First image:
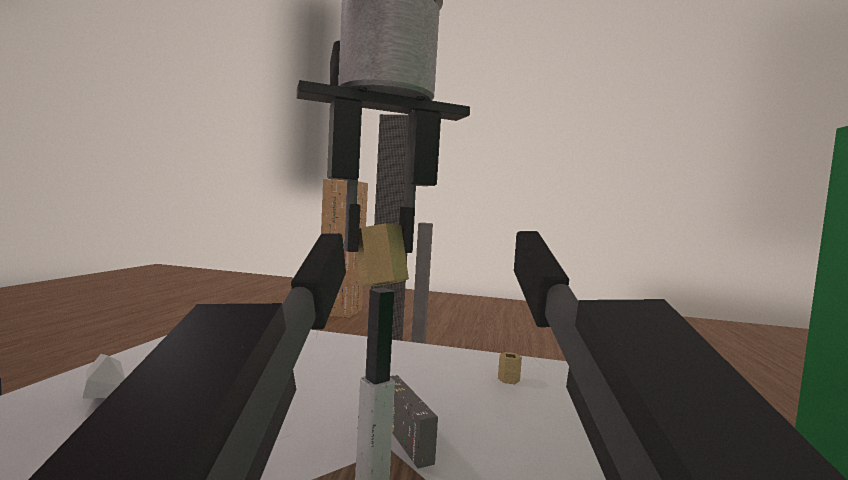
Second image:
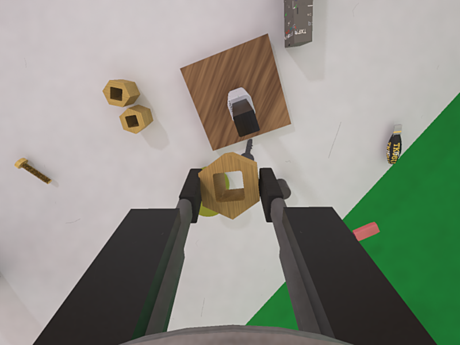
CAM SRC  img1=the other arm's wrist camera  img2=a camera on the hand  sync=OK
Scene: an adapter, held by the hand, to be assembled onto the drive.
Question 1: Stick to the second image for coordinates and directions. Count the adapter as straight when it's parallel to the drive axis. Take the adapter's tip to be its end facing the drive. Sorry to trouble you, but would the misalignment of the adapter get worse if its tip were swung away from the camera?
Yes
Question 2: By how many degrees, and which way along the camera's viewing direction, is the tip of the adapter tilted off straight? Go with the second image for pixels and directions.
18° away from the camera
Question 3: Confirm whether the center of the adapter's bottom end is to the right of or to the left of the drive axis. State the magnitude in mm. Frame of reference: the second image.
Left, 10.4 mm
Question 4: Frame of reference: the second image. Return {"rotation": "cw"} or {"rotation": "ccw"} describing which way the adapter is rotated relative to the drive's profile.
{"rotation": "cw"}
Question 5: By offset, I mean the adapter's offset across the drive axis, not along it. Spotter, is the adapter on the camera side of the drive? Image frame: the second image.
No
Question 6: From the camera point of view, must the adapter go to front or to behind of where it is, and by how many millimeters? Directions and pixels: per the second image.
To front, 27.7 mm
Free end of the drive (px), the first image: (382, 290)
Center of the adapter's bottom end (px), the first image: (384, 283)
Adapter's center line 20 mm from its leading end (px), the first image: (380, 250)
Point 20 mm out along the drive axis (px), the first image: (383, 260)
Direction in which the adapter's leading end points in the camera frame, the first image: [0.15, 0.98, -0.15]
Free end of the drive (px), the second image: (246, 123)
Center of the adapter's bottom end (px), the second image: (236, 177)
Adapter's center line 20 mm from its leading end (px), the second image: (232, 182)
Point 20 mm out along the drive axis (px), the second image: (249, 131)
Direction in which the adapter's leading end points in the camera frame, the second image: [0.12, -0.10, 0.99]
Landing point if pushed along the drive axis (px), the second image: (235, 170)
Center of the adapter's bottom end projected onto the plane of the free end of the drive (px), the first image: (383, 300)
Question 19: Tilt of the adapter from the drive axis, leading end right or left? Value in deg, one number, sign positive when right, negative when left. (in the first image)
11
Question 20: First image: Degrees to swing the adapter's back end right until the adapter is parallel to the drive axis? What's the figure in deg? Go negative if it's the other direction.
11
